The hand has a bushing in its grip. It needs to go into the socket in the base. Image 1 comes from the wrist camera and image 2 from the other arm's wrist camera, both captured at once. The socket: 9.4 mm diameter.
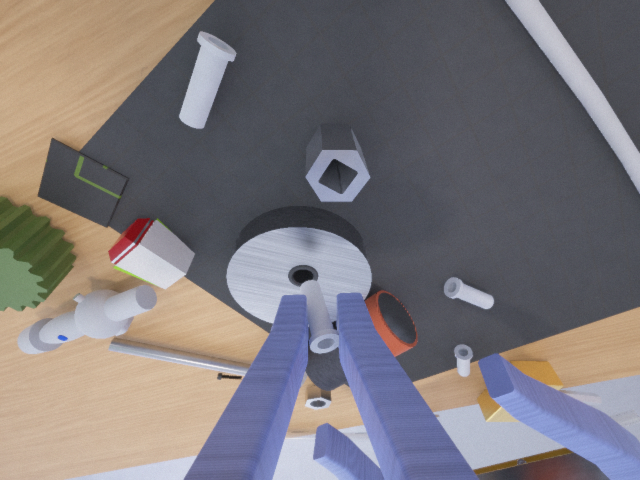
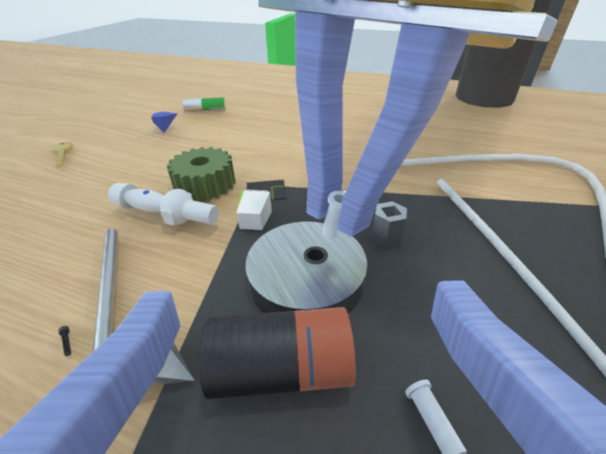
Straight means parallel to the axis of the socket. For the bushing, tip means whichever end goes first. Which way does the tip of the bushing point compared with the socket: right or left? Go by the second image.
Left
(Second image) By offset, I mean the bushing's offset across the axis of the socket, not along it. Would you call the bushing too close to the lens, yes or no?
No
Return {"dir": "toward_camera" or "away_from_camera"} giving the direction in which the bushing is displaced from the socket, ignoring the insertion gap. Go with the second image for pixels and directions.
{"dir": "away_from_camera"}
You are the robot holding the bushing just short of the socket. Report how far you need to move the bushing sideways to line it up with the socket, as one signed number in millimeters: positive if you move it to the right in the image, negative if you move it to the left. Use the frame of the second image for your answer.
-7.3 mm
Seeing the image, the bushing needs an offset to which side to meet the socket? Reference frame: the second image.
The left
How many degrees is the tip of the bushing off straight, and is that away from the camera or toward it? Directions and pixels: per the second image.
8°, away from the camera
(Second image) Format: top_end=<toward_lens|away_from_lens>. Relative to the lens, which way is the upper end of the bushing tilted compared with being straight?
top_end=toward_lens
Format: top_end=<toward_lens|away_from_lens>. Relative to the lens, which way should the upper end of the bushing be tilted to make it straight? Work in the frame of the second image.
top_end=away_from_lens
